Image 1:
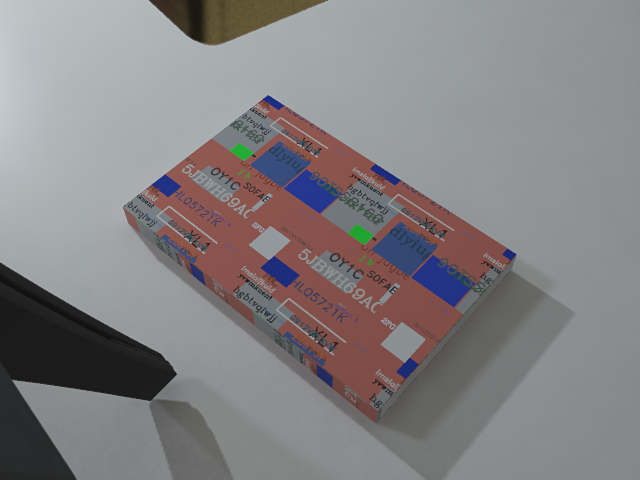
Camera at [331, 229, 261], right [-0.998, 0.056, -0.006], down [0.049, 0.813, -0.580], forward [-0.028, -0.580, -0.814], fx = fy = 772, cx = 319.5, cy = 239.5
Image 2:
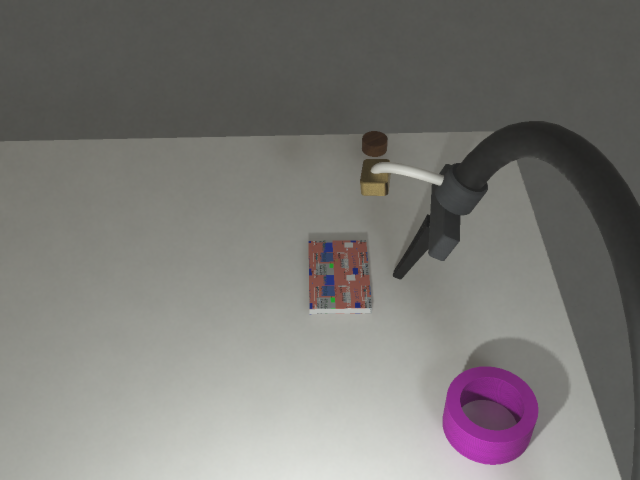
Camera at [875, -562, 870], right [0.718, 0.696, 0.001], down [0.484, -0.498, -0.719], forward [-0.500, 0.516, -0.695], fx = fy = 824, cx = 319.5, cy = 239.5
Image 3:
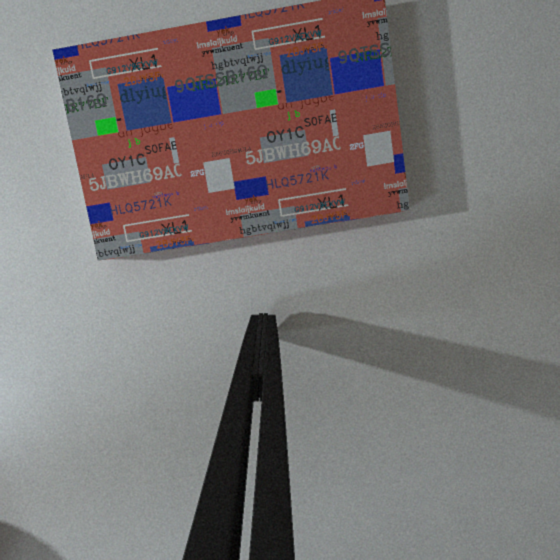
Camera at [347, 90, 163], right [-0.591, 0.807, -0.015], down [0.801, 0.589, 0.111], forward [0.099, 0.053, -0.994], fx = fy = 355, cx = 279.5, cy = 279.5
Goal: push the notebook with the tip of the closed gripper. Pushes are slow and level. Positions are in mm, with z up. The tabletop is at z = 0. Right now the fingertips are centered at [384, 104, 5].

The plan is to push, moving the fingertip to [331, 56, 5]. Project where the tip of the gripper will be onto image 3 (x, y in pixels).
[244, 162]

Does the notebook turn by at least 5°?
No
